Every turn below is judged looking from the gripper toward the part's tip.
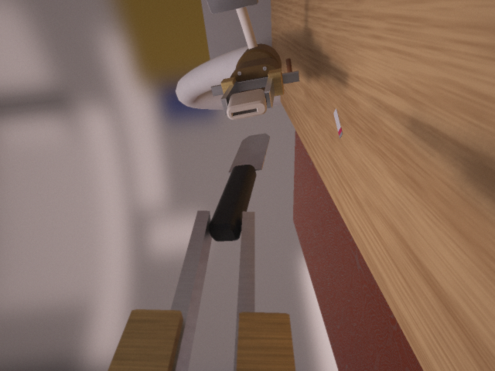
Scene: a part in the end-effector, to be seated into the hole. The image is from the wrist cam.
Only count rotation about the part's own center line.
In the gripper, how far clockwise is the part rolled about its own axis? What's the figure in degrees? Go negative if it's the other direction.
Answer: -14.3
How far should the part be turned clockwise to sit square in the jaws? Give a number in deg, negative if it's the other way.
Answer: 14.3
